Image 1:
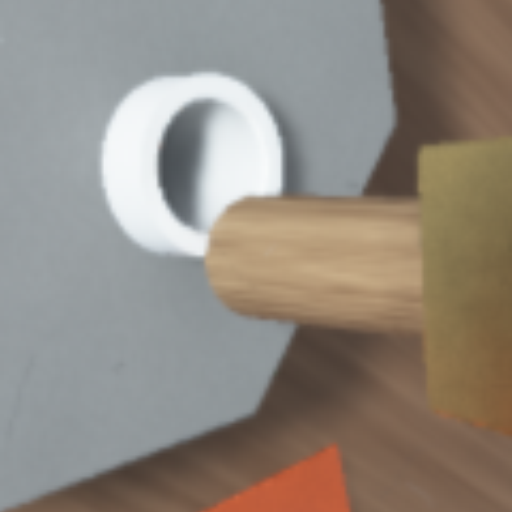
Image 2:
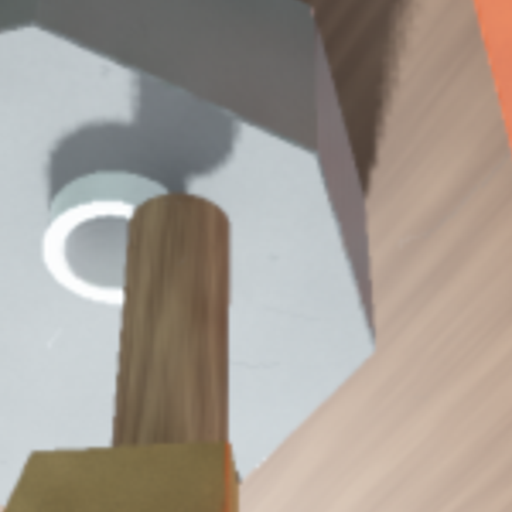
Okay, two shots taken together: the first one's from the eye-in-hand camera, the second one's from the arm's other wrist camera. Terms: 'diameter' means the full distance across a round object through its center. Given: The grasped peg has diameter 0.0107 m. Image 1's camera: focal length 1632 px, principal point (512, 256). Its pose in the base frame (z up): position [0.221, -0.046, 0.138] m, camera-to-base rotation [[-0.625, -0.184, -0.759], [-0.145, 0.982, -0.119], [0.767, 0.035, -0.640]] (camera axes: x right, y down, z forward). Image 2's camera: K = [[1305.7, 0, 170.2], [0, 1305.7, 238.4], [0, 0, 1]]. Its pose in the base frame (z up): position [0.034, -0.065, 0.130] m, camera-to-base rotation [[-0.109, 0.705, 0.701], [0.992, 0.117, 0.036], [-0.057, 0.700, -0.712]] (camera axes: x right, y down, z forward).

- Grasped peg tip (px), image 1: (257, 255)
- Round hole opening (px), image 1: (214, 166)
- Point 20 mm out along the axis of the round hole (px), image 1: (386, 166)
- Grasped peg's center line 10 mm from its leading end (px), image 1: (331, 261)
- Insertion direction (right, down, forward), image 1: [-0.77, -0.04, 0.64]
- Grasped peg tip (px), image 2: (179, 227)
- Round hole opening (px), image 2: (114, 254)
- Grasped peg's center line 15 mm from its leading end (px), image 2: (174, 343)
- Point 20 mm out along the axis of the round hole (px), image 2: (96, 400)
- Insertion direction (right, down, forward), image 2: [0.06, -0.70, 0.71]
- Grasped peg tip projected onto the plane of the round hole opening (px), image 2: (179, 223)
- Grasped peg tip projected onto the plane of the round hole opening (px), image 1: (252, 255)
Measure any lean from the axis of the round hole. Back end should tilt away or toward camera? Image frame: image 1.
away
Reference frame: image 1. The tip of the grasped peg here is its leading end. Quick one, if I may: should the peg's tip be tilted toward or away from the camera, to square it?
Toward
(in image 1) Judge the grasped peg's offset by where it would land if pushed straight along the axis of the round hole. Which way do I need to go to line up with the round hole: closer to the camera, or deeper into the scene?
Closer to the camera.
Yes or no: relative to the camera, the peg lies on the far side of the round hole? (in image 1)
Yes
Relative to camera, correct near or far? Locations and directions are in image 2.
Far
